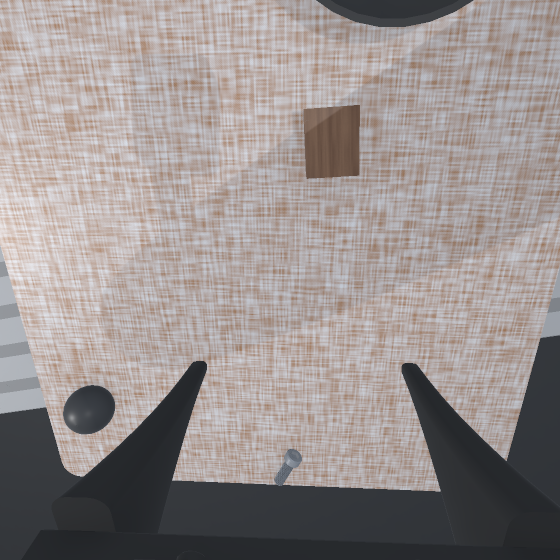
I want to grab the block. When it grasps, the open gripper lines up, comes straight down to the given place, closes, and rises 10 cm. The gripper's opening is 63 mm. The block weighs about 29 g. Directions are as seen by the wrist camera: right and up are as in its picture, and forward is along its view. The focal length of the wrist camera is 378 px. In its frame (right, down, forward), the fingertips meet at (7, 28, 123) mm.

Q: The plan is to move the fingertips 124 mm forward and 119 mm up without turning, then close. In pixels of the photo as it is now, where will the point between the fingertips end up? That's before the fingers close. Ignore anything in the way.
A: (290, 140)

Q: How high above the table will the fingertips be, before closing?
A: 9 mm

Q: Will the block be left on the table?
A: Yes
